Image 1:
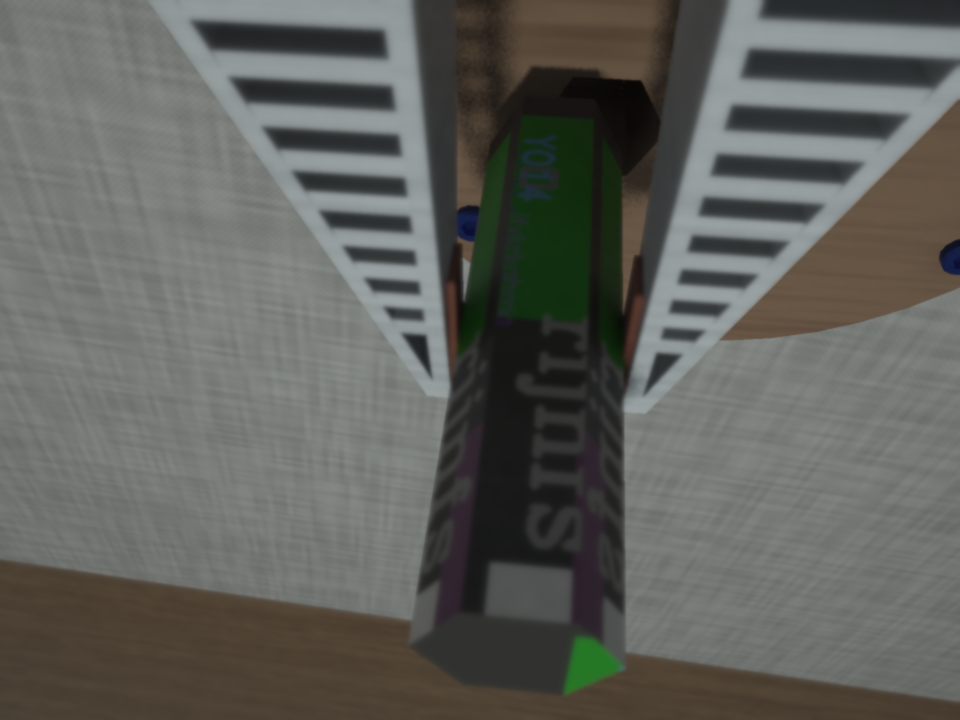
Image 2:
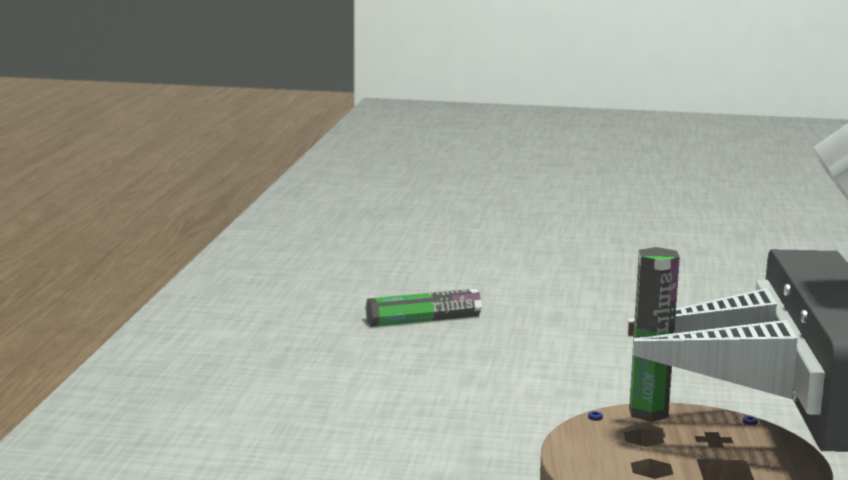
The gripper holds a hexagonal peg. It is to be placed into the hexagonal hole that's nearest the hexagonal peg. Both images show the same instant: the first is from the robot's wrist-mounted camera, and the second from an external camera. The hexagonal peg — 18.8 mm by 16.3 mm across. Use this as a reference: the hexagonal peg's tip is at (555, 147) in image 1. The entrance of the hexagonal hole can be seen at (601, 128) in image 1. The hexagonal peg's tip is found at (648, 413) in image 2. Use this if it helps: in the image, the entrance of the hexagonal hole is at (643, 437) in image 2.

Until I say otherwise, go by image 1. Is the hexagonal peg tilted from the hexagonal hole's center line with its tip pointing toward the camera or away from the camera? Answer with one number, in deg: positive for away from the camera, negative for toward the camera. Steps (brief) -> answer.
Tip at (555, 147)
50 mm back along its center line: (533, 432)
If it were straight, that would be at (533, 432)
The difference has a component of 0.0 px toward the camera
At about 5.59 px/mm, that's 0.0 / 5.59 = 0.0 mm
Its tail end leans asin(0.0 / 50) = 0° that way
So: 0
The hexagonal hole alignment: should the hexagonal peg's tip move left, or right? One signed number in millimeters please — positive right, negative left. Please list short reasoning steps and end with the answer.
Tip at (555, 147), hexagonal hole at (601, 128)
Gap along the axis ≈ 8.7 mm
Pushed straight in, it lands at (558, 113)
Its miss has a component of 43.4 px left
Scale that way ≈ 6.68 px/mm
Offset = 43.4 / 6.68 = 6.5 mm
So: 6.5
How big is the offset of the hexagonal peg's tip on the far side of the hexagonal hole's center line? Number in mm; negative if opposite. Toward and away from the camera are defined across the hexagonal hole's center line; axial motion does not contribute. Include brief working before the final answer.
Image 1: tip at (555, 147), hexagonal hole at (601, 128)
Image 2: tip at (648, 413), hexagonal hole at (643, 437)
Let g be the gap along the axis, d the offset away from image 1's camera, and s the offset to the right in image 1
s ≈ -6.5 mm
In image 1 it looks 2.5 mm out along the axis: 0.56 g + 0.83 d + 0.04 s = 2.5
In image 2 it looks 10.8 mm out along the axis: 0.91 g - 0.07 d - 0.41 s = 10.8
Solving: g = 8.7 mm, d = -2.6 mm
So: -2.6
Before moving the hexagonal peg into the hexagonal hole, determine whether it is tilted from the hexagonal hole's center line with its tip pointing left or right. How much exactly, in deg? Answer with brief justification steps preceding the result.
Tip at (555, 147)
50 mm back along its center line: (533, 432)
If it were straight, that would be at (533, 432)
The difference has a component of 0.0 px right
At about 9.57 px/mm, that's 0.0 / 9.57 = 0.0 mm
Its tail end leans asin(0.0 / 50) = 0° that way
So: 0°
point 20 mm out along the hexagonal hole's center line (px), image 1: (599, 214)
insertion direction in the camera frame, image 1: [0.10, -0.76, 0.64]
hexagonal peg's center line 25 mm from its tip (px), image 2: (652, 360)
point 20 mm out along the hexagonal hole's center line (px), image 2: (646, 395)
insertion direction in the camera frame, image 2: [-0.01, 0.96, 0.29]
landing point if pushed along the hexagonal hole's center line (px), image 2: (647, 431)
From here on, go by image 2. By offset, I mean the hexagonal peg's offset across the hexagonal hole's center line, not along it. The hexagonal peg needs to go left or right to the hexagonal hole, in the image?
Left
